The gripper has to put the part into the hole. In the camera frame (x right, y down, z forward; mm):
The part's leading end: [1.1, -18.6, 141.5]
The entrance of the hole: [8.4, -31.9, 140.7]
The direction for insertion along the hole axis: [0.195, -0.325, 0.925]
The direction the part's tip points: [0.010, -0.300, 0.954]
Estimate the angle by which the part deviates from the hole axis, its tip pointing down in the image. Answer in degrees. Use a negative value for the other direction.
2

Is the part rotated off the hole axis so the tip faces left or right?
Left

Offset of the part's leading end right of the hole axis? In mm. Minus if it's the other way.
-6.4

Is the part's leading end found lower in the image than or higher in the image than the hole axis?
Lower
